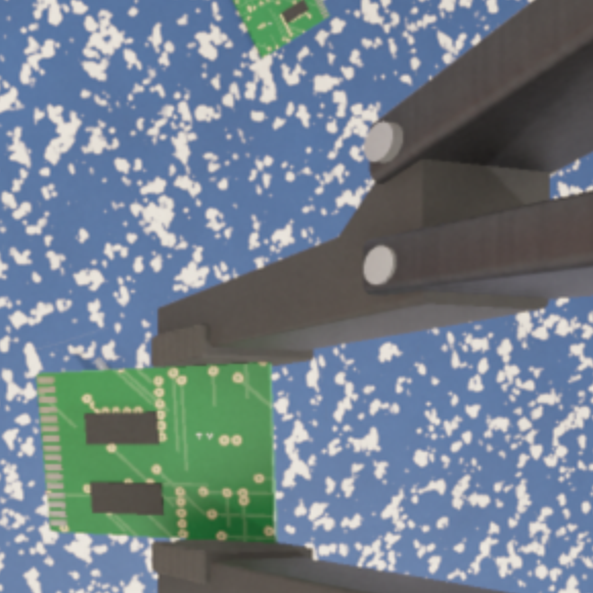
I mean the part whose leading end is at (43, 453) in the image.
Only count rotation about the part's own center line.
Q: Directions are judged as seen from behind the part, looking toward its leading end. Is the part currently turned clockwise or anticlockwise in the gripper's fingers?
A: anticlockwise
